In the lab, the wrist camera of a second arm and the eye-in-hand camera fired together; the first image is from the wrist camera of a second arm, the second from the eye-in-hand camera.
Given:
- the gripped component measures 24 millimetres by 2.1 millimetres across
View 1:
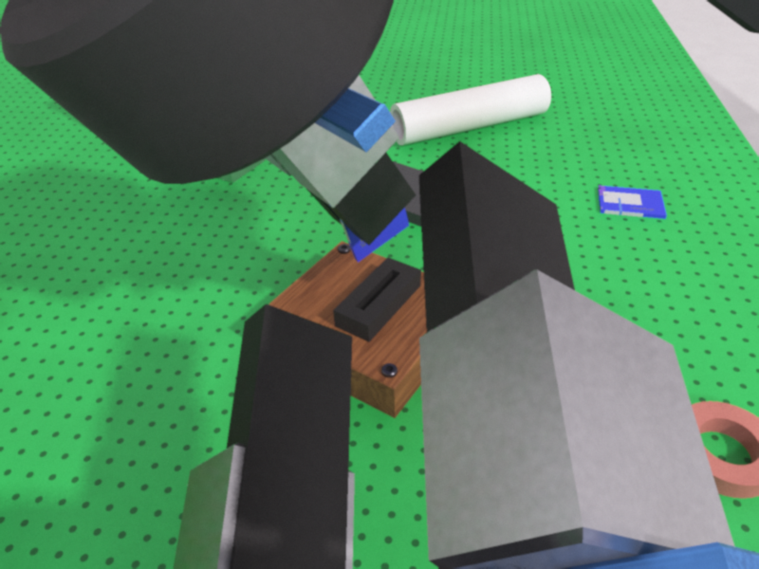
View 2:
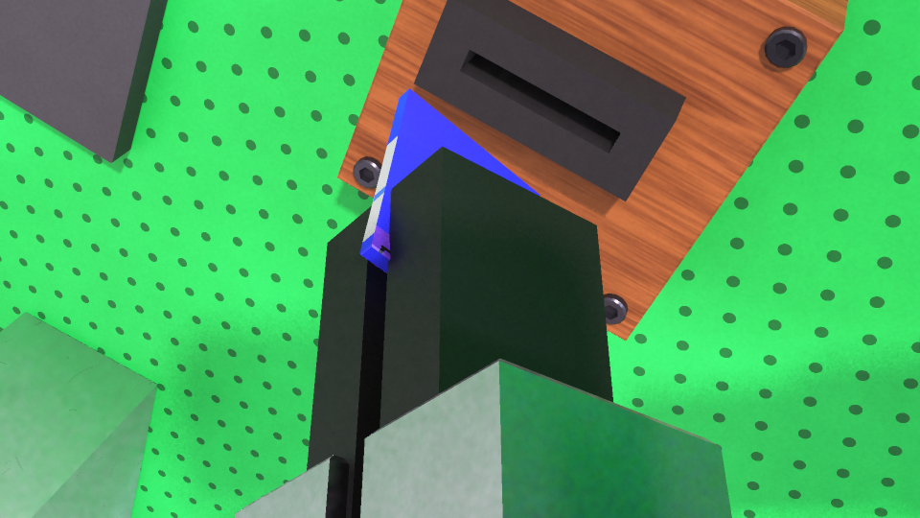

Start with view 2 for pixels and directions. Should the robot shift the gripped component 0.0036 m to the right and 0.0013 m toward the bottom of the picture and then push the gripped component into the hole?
Not yet. Swing the gripped component's tail end 15° to the left and 7° toward the top of the picture, pivoting on its leading end. Roll it 22° anticlockwise, as seen from its tail end. Then make that move, and guide it straight in.
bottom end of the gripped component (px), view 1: [382, 242]
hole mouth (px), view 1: [378, 289]
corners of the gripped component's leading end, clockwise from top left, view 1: [355, 259], [405, 223], [409, 225], [358, 262]
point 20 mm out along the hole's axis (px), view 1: [376, 247]
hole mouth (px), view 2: [539, 101]
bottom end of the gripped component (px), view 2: [471, 147]
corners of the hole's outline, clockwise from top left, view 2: [469, 49], [621, 133], [609, 153], [460, 71]
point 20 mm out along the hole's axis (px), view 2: [497, 160]
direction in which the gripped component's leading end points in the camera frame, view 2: [0.09, -0.65, 0.76]
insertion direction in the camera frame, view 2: [0.35, -0.52, 0.78]
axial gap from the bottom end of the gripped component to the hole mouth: 0.0199 m
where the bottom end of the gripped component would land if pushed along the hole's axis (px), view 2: [516, 89]
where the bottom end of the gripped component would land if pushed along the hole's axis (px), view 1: [383, 283]

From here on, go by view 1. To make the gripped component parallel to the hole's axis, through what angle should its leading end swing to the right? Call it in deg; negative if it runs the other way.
-10

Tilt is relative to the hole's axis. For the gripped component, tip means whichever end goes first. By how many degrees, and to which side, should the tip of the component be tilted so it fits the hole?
10° to the left
